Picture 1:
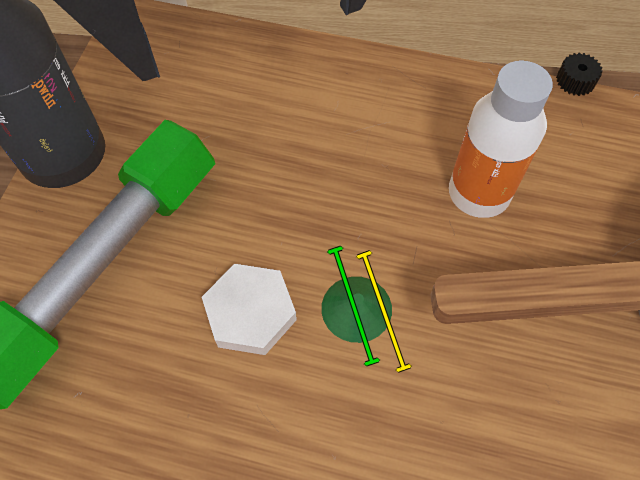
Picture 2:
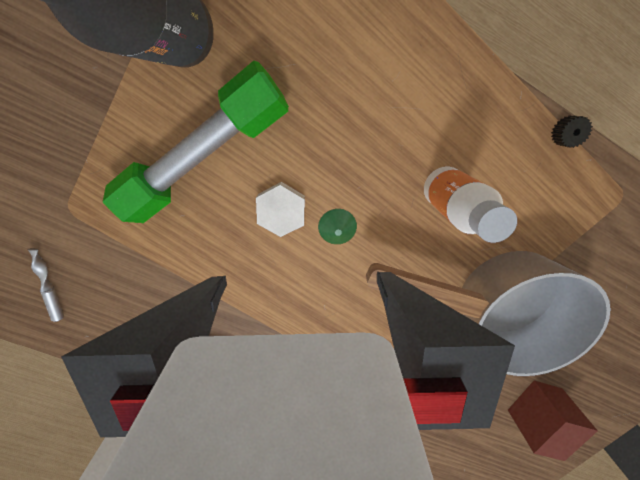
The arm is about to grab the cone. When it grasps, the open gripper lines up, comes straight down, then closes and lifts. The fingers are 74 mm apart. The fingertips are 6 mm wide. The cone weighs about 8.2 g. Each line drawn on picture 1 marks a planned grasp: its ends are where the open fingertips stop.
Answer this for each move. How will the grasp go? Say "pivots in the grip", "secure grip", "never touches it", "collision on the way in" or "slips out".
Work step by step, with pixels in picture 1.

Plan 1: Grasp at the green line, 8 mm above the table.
Open fingertips: [335, 250] and [371, 361]
Way in: clear.
The fingers overlap it by 8 mm from their tips.
They meet a corner or a slope.
That's too steep for friction to hold.
Answer: slips out
